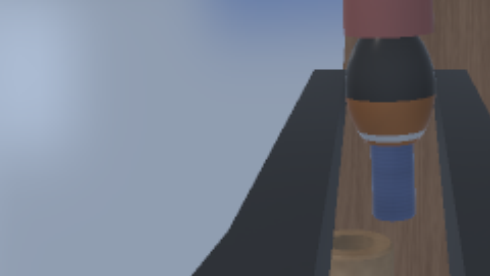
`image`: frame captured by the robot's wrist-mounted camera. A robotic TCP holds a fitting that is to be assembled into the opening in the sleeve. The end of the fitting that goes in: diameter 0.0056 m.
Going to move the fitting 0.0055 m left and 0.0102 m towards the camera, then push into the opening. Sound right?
Yes. It's already straight, so go ahead.
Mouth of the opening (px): x=350, y=242
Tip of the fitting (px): x=394, y=215
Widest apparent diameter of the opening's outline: 49 px
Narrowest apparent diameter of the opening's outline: 16 px
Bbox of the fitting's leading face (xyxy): [373, 208, 415, 221]
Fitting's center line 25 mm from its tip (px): x=388, y=25
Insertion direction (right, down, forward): [0.00, 1.00, 0.06]
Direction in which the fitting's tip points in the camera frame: [0.03, 1.00, 0.06]
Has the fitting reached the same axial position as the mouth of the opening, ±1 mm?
Yes
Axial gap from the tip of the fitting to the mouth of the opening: 0.0002 m
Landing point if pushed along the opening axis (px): x=394, y=216
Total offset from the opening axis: 0.0116 m
